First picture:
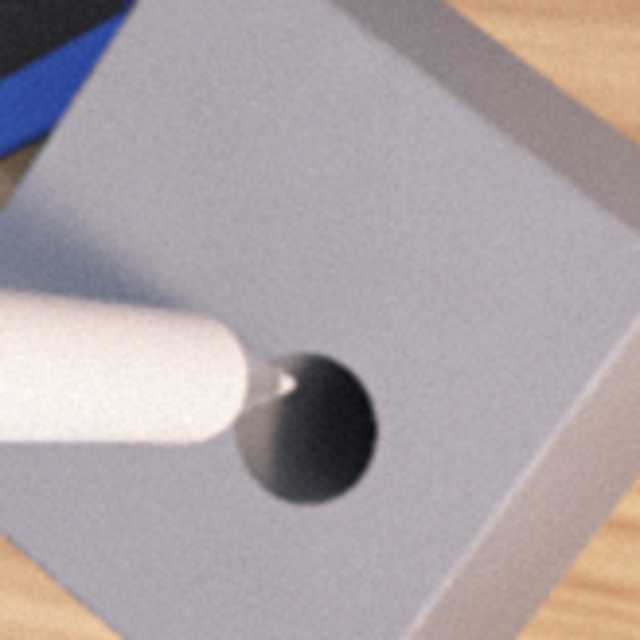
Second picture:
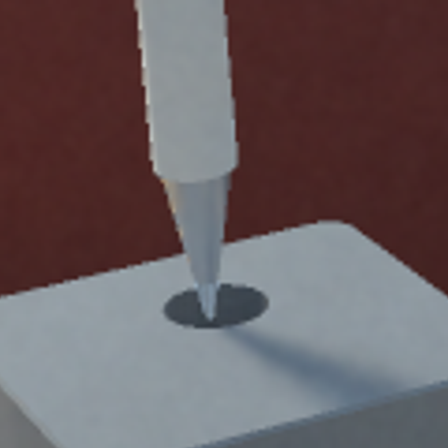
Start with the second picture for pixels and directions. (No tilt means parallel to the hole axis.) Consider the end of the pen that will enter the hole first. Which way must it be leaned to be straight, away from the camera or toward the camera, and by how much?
Toward the camera, 4°
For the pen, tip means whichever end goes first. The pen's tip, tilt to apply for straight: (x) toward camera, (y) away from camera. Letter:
x
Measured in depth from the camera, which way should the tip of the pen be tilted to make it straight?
Toward the camera
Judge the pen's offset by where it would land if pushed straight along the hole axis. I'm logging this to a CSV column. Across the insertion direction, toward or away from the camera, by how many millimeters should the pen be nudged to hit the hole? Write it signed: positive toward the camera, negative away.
-3
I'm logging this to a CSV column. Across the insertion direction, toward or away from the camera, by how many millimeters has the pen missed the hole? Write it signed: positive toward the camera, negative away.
3
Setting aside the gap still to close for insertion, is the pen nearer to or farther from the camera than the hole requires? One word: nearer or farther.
nearer
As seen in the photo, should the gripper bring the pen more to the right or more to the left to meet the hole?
It should bring it more to the right.
